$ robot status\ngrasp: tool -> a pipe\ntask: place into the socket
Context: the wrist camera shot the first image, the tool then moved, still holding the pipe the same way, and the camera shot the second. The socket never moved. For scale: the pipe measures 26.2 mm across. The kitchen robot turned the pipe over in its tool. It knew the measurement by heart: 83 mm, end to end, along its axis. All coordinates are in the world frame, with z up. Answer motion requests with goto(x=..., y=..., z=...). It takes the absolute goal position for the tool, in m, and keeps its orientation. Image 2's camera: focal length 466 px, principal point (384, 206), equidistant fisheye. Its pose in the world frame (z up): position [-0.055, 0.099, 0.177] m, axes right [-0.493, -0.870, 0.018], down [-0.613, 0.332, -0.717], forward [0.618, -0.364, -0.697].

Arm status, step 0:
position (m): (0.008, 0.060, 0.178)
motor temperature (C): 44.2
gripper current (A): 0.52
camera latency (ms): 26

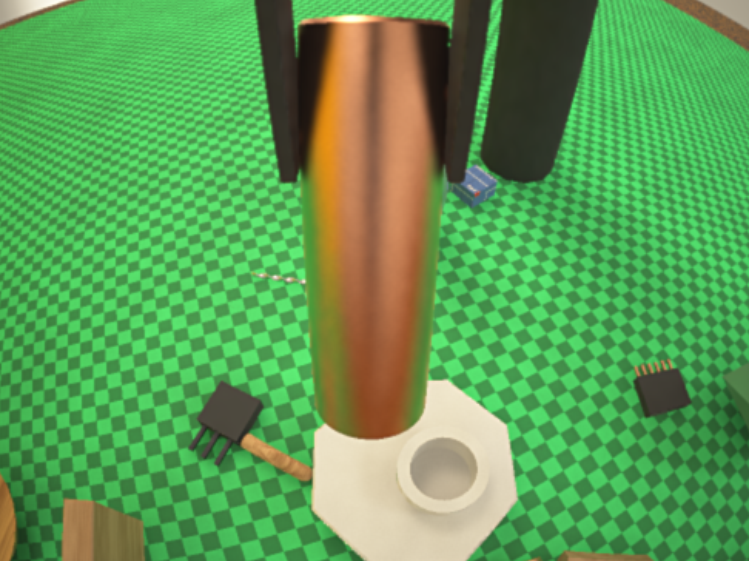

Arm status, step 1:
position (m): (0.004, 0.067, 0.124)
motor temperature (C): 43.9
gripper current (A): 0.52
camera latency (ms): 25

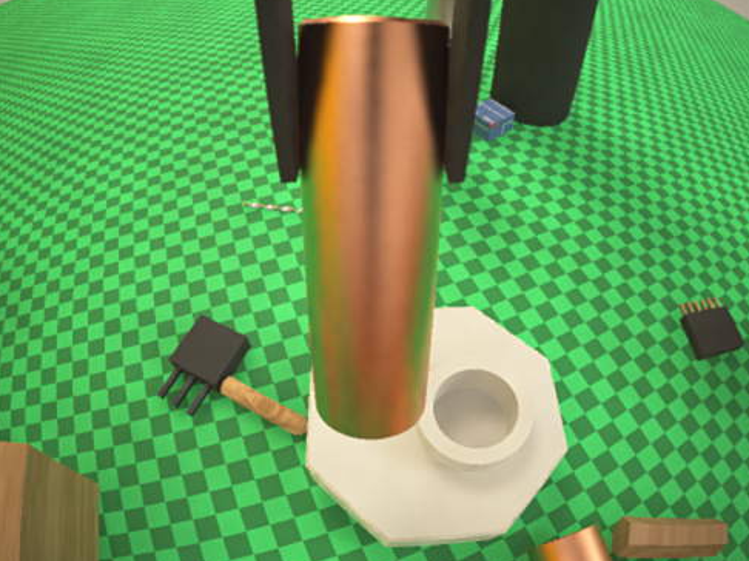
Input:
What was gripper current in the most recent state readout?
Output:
0.52 A
